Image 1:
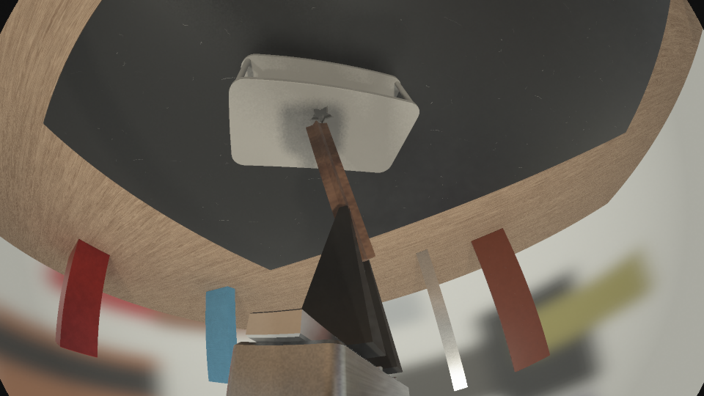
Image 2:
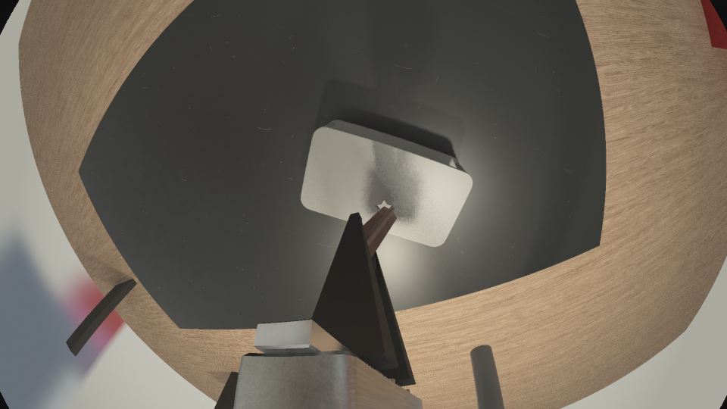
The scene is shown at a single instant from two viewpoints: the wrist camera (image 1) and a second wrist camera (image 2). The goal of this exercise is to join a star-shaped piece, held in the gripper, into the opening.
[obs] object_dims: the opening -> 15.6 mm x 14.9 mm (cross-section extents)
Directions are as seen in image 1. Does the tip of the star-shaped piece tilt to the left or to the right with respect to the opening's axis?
left
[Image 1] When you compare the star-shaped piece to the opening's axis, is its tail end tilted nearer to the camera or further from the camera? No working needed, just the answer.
further
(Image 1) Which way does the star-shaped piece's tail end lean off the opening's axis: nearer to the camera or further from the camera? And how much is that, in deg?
further, 15°
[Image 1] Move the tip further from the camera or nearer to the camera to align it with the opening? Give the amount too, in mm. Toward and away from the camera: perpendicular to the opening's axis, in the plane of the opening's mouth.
nearer, 1.0 mm
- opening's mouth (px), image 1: (321,115)
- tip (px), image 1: (316,127)
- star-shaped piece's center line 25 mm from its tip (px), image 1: (325,155)
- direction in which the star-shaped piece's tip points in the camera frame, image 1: [-0.32, -0.90, 0.30]
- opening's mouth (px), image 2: (384,208)
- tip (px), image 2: (388,213)
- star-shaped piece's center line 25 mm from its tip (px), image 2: (383,220)
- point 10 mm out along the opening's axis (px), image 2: (383,213)
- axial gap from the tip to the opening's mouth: 12.1 mm
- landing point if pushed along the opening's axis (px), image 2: (389,207)
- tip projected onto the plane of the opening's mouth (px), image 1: (315,117)
